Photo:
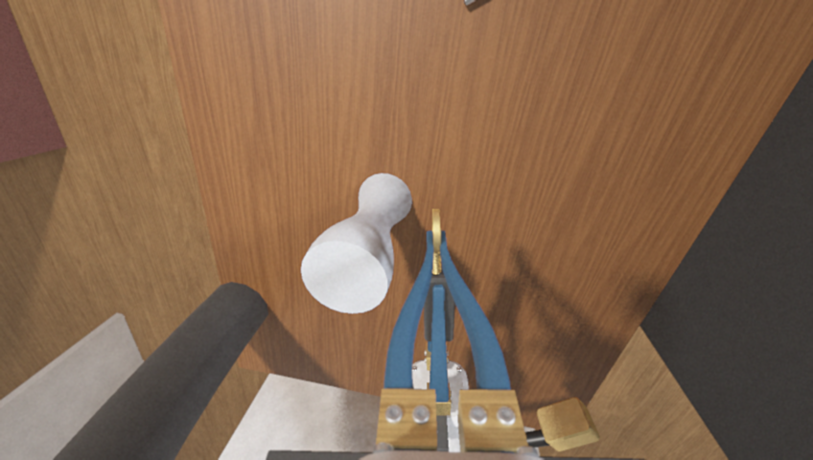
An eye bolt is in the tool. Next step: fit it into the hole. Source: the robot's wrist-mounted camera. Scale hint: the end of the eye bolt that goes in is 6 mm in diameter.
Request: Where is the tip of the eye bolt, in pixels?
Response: (436, 271)
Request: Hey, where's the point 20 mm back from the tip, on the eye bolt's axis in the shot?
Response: (436, 245)
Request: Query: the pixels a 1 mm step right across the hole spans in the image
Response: 1.5
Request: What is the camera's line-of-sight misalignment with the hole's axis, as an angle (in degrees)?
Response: 49
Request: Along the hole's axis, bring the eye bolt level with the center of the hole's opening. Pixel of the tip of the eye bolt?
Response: (436, 280)
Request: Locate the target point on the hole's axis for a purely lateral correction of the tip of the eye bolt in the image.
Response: (435, 261)
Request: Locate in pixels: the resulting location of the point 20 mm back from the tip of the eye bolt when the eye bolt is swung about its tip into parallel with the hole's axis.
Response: (436, 245)
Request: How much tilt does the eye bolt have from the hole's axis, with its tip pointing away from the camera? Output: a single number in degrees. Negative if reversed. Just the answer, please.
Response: 0
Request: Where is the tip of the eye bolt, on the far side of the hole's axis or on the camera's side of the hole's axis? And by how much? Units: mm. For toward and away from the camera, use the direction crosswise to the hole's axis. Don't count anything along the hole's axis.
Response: 9.2 mm to the camera's side
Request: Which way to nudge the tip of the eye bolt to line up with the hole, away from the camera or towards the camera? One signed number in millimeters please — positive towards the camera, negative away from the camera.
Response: -9.2
